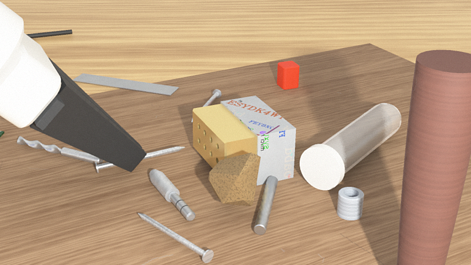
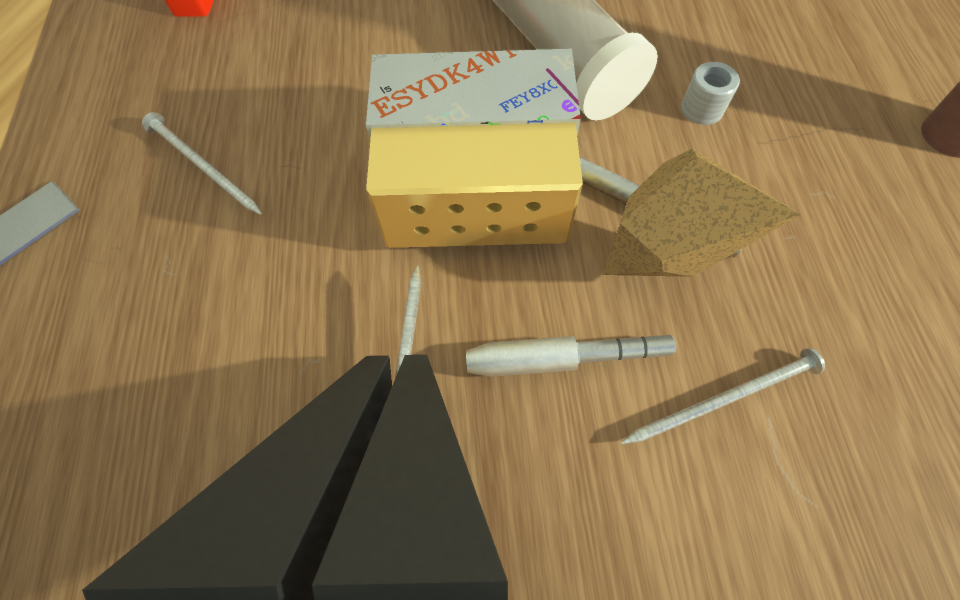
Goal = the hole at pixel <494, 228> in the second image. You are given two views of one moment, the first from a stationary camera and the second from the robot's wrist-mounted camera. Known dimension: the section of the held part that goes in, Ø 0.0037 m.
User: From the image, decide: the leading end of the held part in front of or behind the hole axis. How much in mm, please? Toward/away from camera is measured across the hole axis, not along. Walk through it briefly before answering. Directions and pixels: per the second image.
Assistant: The second image: tip at (417, 265), hole at (494, 228)
The first image: tip at (185, 147), hole at (210, 153)
Let g be the gap along the axis, d the offset away from the second image's camera, and s the offset to the right in the second image
s ≈ -23.6 mm
In the second image it looks 10.5 mm out along the axis: 0.85 g + 0.53 d + 0.04 s = 10.5
In the first image it looks -8.4 mm across the axis (down is positive): 0.84 d + 0.54 s = -8.4
Solving: g = 10.2 mm, d = 5.2 mm
Answer: behind, 5.2 mm

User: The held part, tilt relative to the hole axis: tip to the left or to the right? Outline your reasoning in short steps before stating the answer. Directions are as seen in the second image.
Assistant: Tip at (417, 265)
20 mm back along its center line: (408, 328)
If it were straight, that would be at (415, 325)
The difference has a component of 7.7 px to the left
At about 3.41 px/mm, that's 7.7 / 3.41 = 2.3 mm
Its back end leans asin(2.3 / 20) = 7° that way, so its tip points to the right
Answer: right

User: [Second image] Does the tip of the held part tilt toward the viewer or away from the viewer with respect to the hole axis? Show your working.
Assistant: If it were straight, the held part would be seen about 62° from end-on
It's seen about 69° from end-on
Its back end leans 69 - 62 = 7° away from the viewer, so its tip points toward the viewer
Answer: toward

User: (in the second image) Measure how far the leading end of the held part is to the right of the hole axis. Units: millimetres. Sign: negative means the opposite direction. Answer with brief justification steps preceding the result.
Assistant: Tip at (417, 265), hole at (494, 228)
Gap along the axis ≈ 10.3 mm
Pushed straight in, it lands at (418, 237)
Its miss has a component of 75.4 px to the left
Scale that way ≈ 3.2 px/mm
Offset = 75.4 / 3.2 = 23.6 mm
Answer: -23.6
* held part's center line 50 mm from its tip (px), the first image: (116, 163)
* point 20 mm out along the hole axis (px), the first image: (183, 159)
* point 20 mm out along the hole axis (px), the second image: (496, 286)
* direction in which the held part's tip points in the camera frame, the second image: [0.10, -0.94, 0.31]
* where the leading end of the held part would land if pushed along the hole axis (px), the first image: (198, 144)
